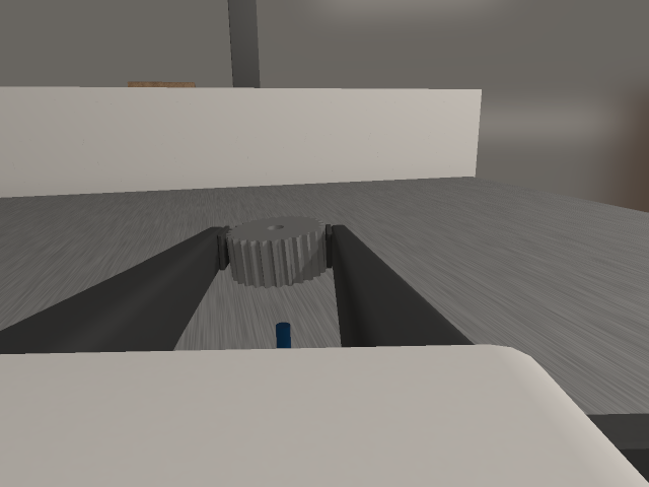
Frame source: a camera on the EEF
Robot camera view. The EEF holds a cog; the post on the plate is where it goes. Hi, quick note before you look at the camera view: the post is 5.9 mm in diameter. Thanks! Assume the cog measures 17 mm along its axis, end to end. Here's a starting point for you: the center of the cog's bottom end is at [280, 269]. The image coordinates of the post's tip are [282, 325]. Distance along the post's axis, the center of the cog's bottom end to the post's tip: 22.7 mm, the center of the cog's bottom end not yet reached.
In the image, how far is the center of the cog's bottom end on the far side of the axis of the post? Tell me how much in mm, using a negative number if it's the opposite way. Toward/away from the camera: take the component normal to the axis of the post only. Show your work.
Leading end at [280, 269], post at [282, 325]
Gap along the axis ≈ 22.7 mm
Pushed straight on, it lands at [282, 322]
Its miss has a component of 2.7 px to the far side
Scale that way ≈ 1.07 px/mm
Offset = 2.7 / 1.07 = 2.5 mm
Answer: 2.5
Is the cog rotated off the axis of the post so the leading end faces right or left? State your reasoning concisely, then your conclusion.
Leading end at [280, 269]
10 mm back along its center line: [277, 245]
If it were straight, that would be at [279, 245]
The difference has a component of 1.8 px left
At about 2.59 px/mm, that's 1.8 / 2.59 = 0.7 mm
Its tail end leans asin(0.7 / 10) = 4° that way, so its leading end points right
Answer: right
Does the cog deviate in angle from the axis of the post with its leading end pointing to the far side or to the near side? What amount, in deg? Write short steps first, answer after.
If it were straight, the cog would be seen about 72° from end-on
It's seen about 70° from end-on
Its tail end leans 72 - 70 = 2° to the near side, so its leading end points to the far side
Answer: far side, 2°
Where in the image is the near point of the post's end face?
[283, 328]
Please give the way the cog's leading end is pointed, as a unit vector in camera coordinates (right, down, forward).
[0.08, 0.95, 0.29]
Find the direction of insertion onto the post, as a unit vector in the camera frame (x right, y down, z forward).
[0.01, 0.96, 0.26]
